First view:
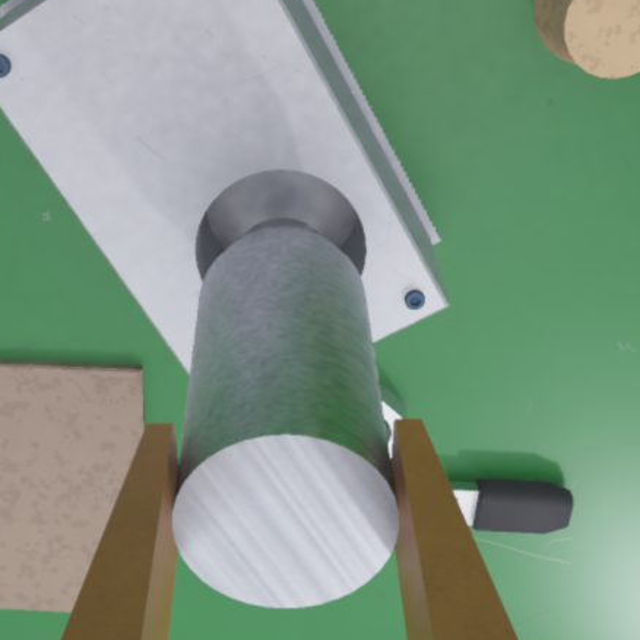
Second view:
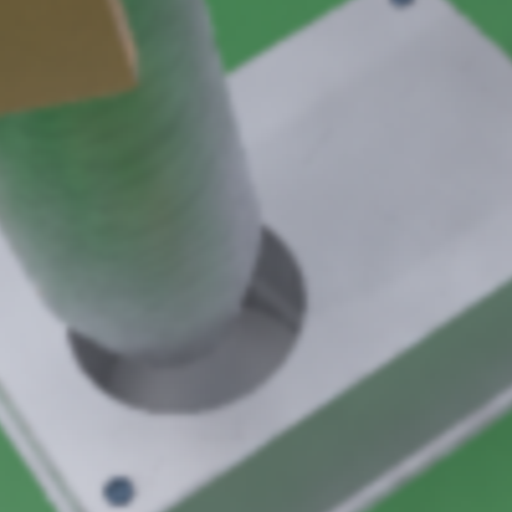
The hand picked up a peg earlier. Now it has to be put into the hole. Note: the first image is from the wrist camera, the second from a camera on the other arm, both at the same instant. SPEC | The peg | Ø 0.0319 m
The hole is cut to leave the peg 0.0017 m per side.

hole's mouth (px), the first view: (280, 252)
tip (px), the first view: (281, 262)
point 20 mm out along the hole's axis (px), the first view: (279, 295)
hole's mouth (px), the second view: (184, 306)
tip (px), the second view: (171, 306)
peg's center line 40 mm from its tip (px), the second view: (103, 142)
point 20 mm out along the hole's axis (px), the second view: (161, 228)
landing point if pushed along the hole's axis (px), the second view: (172, 309)
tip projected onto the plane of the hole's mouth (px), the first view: (281, 261)
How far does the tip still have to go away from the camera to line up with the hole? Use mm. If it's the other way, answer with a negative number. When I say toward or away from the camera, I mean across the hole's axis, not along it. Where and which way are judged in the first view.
-1.8
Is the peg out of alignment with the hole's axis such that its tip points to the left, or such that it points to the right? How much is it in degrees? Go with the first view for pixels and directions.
left, 1 degree
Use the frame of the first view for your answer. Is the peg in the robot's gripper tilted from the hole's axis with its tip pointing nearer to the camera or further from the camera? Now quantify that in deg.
nearer, 3 degrees
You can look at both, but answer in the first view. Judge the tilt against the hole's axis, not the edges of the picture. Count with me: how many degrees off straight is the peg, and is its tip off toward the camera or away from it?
3 degrees, toward the camera.
